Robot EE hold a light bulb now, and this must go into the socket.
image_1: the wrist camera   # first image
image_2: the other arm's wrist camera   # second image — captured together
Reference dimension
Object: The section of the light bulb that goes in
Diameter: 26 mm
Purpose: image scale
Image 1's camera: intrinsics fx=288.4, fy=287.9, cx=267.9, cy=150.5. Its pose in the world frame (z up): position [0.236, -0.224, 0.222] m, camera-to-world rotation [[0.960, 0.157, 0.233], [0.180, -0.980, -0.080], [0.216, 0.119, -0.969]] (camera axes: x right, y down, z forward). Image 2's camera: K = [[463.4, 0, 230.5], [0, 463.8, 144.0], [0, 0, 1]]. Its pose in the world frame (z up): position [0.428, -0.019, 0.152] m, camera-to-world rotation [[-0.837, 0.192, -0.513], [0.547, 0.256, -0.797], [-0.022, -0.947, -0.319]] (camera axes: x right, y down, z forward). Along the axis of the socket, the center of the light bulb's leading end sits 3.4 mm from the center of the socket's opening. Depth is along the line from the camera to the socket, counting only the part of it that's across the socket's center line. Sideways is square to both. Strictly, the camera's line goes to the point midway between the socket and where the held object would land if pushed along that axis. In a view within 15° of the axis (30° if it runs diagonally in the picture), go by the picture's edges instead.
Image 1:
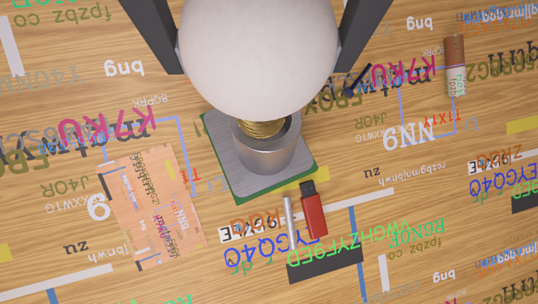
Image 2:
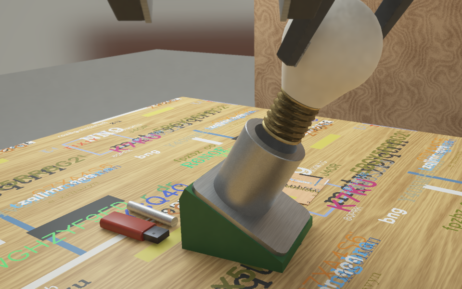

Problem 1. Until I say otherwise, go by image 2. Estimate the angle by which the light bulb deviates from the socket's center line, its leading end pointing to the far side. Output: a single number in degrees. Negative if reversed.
-1
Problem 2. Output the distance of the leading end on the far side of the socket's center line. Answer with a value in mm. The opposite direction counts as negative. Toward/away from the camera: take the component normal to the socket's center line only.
+2.9
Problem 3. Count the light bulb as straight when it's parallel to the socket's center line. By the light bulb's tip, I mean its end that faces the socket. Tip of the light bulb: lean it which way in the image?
Left
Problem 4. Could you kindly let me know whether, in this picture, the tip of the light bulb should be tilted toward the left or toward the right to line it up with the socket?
The tip should be tilted toward the left.
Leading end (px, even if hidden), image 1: [261, 116]
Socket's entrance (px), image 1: [266, 118]
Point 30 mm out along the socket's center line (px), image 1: [266, 86]
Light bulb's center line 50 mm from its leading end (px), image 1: [259, 57]
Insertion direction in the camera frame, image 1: [-0.02, 0.35, 0.94]
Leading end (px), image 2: [280, 132]
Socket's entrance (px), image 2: [276, 138]
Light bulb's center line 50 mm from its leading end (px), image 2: [324, 57]
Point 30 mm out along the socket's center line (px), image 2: [302, 96]
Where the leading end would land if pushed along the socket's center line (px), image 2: [278, 137]
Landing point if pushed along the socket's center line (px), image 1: [261, 119]
